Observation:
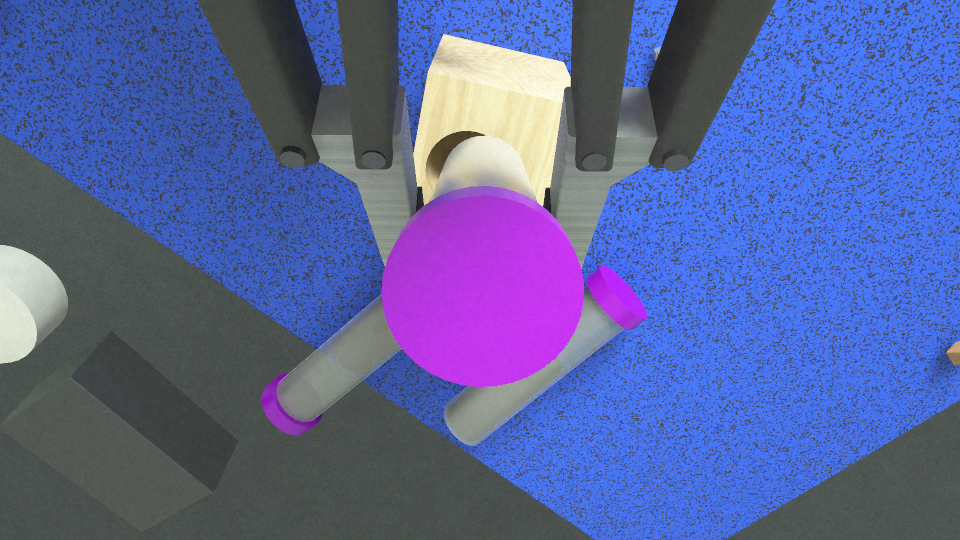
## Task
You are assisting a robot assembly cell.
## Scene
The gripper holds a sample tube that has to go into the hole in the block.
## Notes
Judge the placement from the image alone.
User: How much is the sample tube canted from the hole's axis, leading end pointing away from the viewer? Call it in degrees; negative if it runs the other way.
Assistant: 11.5
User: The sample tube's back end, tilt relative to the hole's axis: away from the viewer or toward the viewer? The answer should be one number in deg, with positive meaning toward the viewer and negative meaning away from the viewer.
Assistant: 11.5
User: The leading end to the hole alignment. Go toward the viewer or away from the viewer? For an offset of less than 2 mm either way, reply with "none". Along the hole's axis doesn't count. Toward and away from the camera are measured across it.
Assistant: none
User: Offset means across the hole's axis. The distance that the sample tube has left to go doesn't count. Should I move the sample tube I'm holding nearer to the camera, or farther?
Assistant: I should move it farther.
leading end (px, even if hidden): [483, 177]
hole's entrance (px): [467, 171]
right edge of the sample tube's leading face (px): [520, 180]
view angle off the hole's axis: 20.6 degrees
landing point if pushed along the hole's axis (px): [484, 169]
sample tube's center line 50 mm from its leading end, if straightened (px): [481, 240]
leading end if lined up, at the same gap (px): [466, 179]
